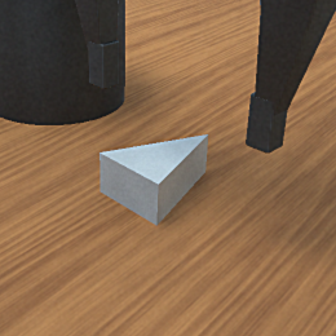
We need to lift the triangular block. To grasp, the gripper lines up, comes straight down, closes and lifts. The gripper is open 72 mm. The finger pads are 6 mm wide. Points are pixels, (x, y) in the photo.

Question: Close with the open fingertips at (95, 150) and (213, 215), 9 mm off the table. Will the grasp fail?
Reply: No
